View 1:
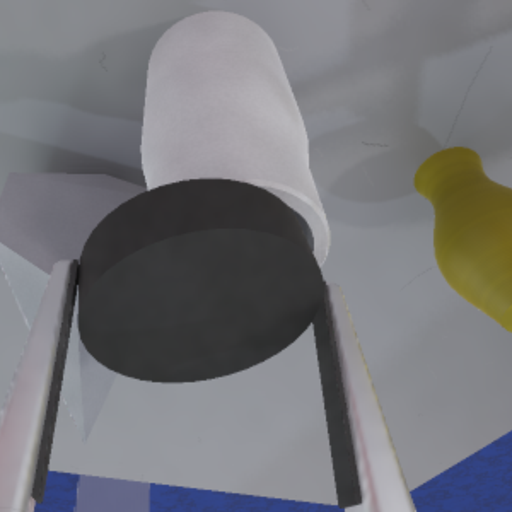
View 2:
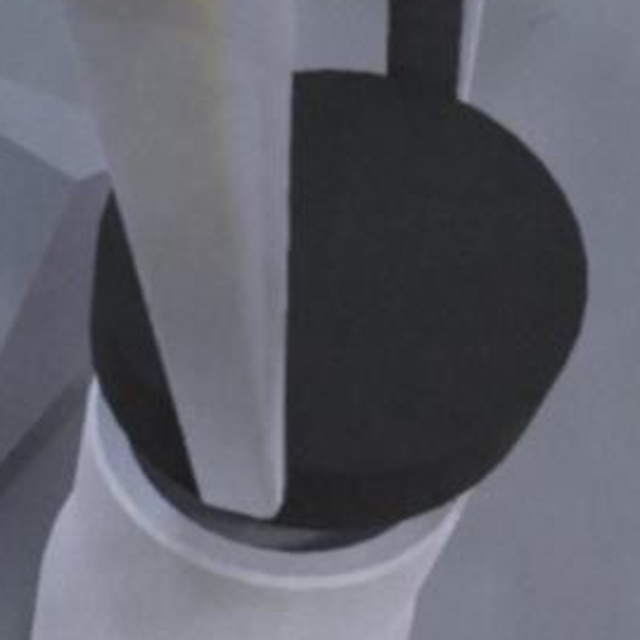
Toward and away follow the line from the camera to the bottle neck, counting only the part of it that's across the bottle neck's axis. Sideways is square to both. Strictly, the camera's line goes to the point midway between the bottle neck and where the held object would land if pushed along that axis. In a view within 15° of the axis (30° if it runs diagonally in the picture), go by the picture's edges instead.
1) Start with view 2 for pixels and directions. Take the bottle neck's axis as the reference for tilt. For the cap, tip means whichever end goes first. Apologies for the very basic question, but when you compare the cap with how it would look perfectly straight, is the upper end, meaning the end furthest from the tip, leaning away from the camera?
No
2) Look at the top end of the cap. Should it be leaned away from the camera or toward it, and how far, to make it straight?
Away from the camera, 7 degrees
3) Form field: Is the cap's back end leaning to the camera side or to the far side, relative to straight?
The back end leans 7° to the camera side.
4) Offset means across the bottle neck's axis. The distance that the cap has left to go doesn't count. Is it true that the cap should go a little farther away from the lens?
No
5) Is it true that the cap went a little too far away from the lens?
Yes
